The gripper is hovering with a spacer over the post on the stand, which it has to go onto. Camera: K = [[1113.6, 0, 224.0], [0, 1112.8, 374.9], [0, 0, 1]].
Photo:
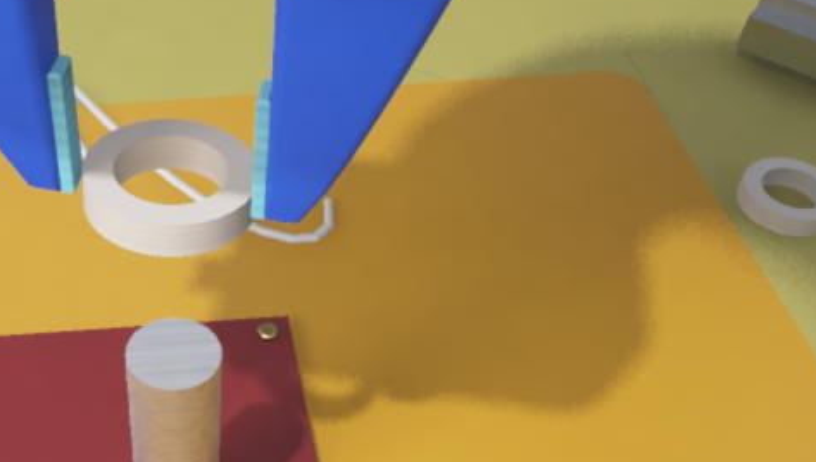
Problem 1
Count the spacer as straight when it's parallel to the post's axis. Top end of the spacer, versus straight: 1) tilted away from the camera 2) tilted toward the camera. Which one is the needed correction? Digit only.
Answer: 2
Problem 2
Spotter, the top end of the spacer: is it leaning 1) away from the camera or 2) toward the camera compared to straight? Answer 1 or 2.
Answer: 1
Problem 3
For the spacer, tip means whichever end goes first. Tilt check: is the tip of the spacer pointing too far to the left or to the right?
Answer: left
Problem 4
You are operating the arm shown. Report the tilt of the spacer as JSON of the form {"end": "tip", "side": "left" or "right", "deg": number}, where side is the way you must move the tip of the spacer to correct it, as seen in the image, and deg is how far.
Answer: {"end": "tip", "side": "right", "deg": 2}
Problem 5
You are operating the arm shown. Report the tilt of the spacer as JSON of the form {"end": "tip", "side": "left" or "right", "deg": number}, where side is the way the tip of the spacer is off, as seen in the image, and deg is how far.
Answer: {"end": "tip", "side": "left", "deg": 2}
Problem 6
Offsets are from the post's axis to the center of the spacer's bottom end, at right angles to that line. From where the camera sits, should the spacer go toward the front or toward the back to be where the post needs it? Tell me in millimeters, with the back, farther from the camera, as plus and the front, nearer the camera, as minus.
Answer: -2.2 mm
